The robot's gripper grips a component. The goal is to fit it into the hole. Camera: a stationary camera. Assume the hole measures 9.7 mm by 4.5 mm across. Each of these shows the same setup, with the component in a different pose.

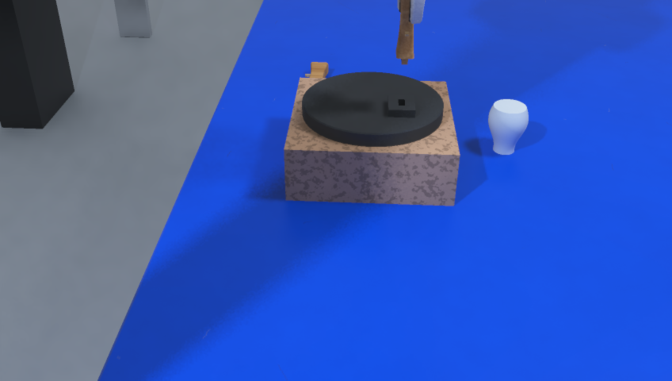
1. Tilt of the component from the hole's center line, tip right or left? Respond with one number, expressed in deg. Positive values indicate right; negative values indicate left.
-0.1
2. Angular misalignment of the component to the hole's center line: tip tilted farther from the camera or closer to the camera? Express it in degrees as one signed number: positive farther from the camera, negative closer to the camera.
-0.2
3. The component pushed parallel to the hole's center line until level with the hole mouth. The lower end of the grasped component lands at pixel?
(401, 102)
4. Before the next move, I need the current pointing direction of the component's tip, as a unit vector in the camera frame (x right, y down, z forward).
[-0.01, 0.84, 0.54]

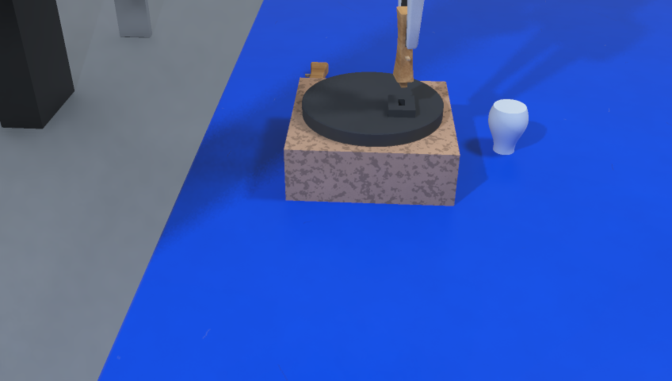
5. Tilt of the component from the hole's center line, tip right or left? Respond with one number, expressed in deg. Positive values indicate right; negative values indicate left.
0.0
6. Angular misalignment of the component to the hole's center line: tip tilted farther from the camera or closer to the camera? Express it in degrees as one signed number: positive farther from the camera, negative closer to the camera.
0.0
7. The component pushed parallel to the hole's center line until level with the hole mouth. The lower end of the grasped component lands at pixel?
(401, 99)
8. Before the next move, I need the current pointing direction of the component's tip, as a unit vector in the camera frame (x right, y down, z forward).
[-0.01, 0.84, 0.54]

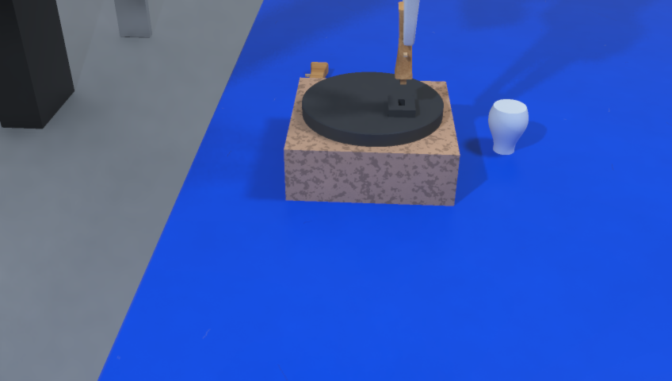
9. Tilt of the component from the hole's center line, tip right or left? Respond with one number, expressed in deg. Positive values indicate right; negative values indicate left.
0.0
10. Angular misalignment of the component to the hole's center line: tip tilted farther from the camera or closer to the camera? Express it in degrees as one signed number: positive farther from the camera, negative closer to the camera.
0.0
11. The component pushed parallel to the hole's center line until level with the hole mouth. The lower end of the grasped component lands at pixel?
(401, 102)
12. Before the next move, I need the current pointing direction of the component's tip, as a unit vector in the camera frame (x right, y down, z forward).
[-0.01, 0.84, 0.54]

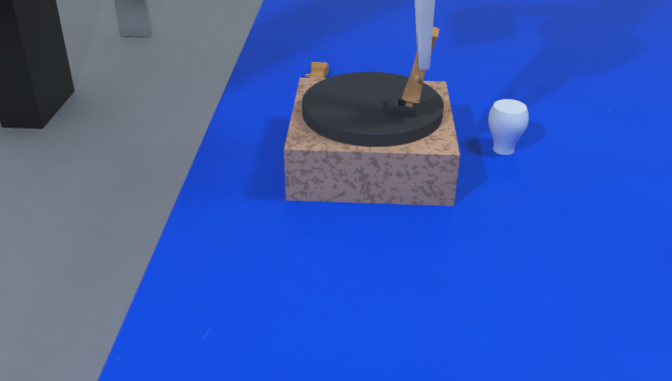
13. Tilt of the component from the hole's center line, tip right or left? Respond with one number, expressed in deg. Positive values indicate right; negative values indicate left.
-10.3
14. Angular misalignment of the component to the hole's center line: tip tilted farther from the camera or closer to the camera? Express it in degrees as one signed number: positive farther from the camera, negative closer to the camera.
0.2
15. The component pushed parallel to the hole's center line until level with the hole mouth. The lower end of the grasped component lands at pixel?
(409, 111)
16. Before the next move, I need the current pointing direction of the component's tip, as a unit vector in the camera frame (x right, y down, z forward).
[-0.18, 0.81, 0.55]

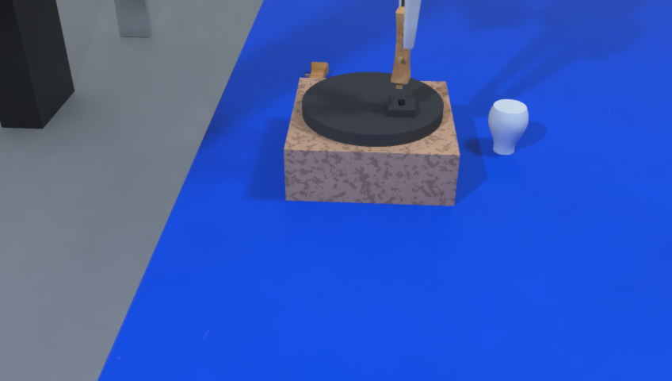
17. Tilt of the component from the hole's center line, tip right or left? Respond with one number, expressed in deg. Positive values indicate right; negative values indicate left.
-1.1
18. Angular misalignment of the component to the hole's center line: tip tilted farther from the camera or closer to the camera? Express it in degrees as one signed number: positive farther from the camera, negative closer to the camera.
-2.2
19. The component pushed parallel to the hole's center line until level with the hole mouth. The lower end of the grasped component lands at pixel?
(399, 102)
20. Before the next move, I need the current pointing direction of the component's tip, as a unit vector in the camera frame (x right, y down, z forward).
[-0.03, 0.86, 0.51]

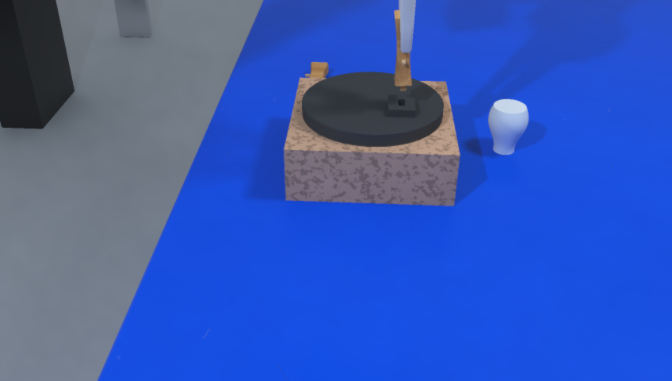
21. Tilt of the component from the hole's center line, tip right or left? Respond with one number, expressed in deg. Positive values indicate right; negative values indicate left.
3.0
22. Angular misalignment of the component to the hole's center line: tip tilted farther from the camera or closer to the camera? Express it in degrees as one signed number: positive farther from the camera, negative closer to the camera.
0.7
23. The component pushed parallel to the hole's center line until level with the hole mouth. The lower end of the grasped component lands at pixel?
(402, 99)
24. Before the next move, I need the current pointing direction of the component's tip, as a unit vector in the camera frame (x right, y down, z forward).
[0.04, 0.84, 0.55]

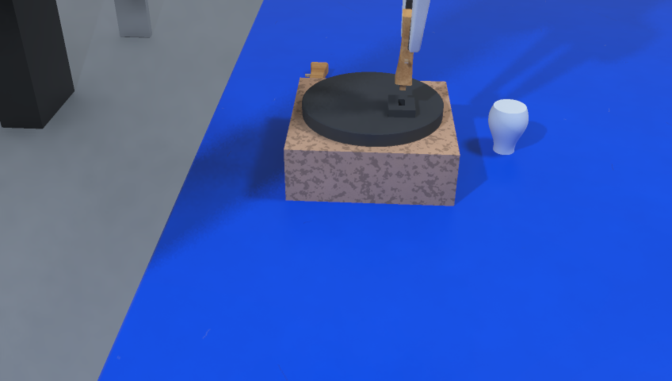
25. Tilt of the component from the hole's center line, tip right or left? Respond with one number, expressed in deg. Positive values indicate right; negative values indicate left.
-3.1
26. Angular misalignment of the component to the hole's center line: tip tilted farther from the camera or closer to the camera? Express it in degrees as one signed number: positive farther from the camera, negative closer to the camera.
-0.6
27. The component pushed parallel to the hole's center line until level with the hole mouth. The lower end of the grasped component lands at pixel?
(401, 100)
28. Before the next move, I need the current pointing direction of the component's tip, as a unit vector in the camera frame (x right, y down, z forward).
[-0.06, 0.84, 0.54]

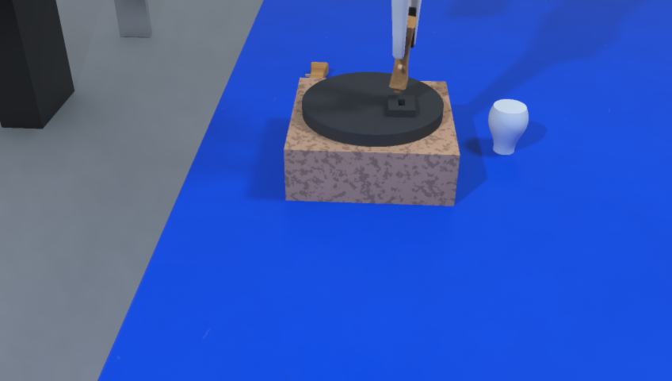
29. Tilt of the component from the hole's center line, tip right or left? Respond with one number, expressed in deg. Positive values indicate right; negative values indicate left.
-3.9
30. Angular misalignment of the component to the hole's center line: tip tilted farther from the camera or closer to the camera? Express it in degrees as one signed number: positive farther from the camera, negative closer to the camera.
7.6
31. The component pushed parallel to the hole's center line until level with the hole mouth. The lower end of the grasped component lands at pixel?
(397, 94)
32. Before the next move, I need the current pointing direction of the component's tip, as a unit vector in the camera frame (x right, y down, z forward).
[-0.06, 0.76, 0.65]
